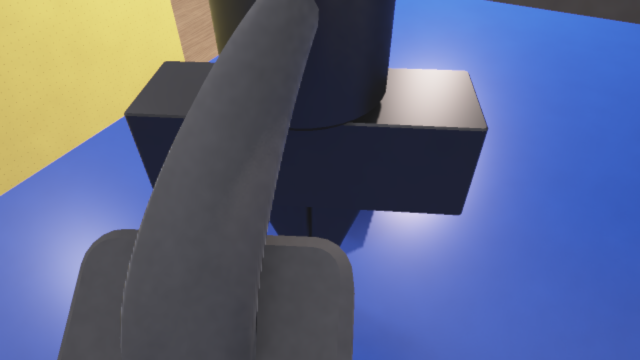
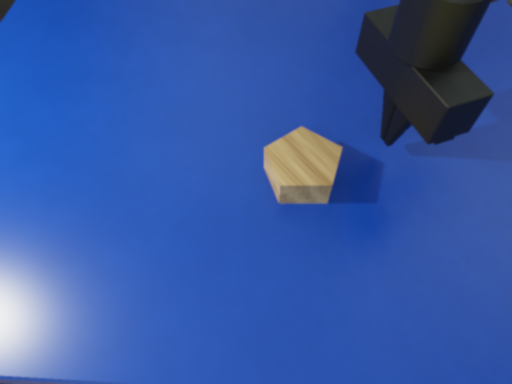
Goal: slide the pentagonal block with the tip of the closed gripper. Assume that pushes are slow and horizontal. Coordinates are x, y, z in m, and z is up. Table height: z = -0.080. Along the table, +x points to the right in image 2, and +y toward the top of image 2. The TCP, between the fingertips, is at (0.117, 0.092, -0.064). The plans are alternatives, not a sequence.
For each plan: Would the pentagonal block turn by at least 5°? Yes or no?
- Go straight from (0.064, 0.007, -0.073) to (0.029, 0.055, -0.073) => Yes
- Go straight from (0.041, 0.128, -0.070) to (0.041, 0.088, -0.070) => No
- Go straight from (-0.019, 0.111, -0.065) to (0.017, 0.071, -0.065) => Yes
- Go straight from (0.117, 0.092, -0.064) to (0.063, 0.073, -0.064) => No
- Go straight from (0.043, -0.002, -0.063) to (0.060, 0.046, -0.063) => Yes
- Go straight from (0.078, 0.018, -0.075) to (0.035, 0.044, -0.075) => Yes
